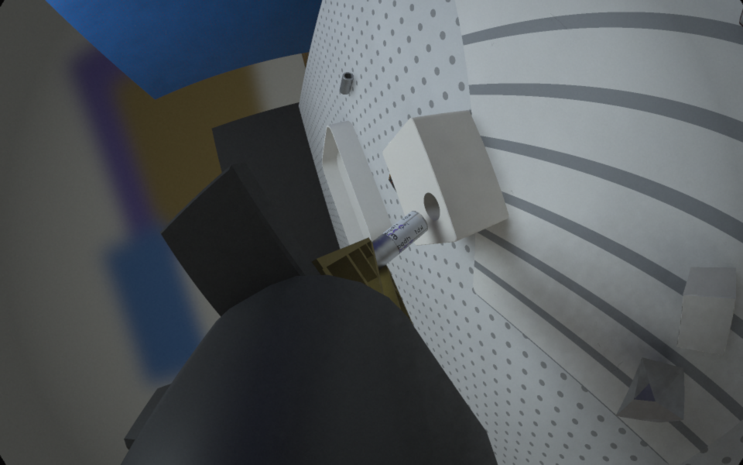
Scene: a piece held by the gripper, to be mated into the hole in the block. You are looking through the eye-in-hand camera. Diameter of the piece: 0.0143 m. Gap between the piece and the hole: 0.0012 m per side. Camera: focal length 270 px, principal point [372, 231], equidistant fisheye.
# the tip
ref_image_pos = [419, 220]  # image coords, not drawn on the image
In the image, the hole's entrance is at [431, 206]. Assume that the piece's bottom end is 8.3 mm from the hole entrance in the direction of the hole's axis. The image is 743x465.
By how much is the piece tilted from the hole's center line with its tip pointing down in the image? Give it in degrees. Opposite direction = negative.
-17.0

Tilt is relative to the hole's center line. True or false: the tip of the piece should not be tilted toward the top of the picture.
True

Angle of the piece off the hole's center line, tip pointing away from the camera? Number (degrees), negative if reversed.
+2.3

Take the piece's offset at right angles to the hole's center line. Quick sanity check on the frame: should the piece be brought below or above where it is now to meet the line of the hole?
Above

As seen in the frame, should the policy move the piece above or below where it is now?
Above

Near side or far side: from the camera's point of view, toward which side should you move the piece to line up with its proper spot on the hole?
Near side
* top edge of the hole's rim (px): [426, 192]
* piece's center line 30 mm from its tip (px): [379, 252]
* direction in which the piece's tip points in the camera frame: [0.76, -0.57, 0.30]
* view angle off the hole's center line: 60.8°
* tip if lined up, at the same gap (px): [419, 210]
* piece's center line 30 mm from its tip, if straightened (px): [371, 237]
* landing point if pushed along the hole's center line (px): [431, 216]
